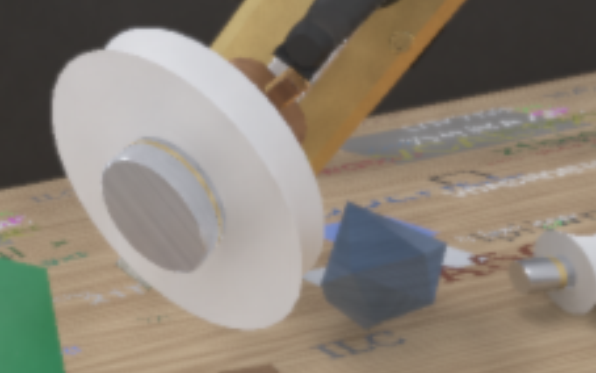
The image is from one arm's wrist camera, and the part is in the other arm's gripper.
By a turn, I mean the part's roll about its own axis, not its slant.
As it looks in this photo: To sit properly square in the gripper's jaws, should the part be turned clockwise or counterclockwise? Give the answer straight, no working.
counterclockwise
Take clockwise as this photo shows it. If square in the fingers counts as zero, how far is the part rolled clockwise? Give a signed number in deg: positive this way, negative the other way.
14
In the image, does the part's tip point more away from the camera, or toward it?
toward
